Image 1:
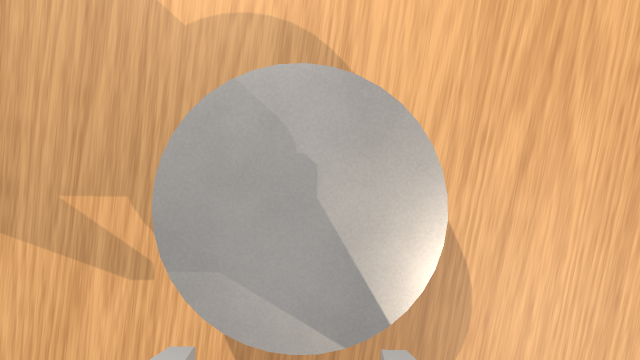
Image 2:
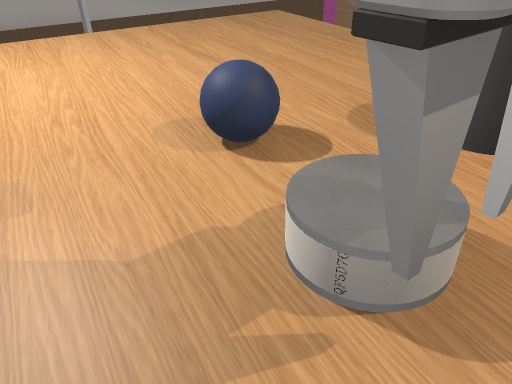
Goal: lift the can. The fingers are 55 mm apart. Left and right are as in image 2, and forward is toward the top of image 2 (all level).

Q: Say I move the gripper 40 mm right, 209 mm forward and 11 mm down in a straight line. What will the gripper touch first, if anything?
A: The can
